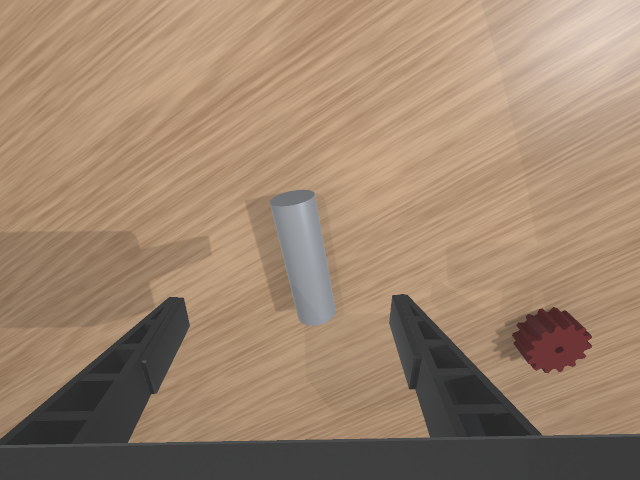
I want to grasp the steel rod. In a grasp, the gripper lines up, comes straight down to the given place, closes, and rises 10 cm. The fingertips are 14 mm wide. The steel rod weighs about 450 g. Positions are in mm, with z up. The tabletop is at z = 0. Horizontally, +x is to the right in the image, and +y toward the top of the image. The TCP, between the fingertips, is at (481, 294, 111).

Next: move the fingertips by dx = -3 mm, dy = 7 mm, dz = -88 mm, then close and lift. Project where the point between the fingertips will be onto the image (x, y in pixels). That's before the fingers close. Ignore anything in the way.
(293, 209)

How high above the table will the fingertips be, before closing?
23 mm

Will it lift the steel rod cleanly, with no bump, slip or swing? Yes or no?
No

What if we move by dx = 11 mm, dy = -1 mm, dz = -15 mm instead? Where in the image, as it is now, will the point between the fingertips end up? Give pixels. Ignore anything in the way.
(317, 289)

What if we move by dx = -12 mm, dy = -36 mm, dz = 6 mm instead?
(262, 391)

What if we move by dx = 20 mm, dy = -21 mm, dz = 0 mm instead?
(341, 352)

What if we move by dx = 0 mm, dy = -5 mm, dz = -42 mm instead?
(295, 265)

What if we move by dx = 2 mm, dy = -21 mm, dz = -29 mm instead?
(299, 307)

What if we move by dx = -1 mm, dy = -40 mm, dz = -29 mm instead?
(294, 337)

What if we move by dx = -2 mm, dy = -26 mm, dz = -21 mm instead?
(290, 327)
